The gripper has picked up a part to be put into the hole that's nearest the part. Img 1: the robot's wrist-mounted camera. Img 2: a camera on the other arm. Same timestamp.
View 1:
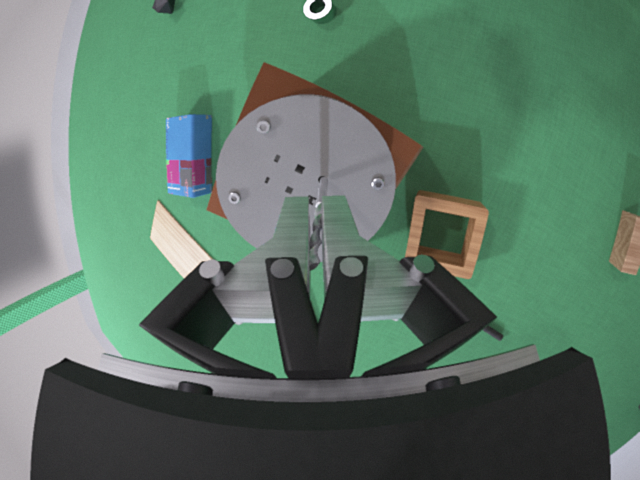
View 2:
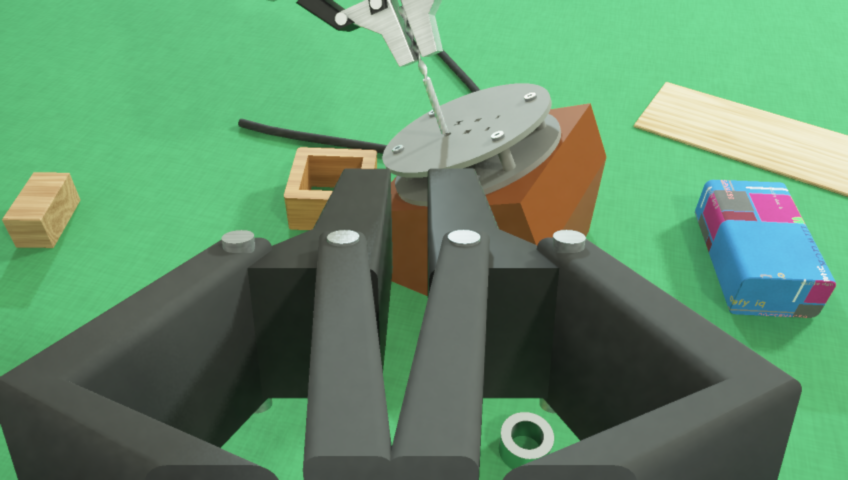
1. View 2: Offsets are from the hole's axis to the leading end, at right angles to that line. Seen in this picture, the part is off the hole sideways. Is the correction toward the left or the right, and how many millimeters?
Toward the right, 0.8 mm
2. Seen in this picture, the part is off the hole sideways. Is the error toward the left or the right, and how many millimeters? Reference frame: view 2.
Toward the left, 0.8 mm
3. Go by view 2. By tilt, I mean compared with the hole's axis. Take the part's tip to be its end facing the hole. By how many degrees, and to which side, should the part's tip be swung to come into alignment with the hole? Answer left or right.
3 degrees, right
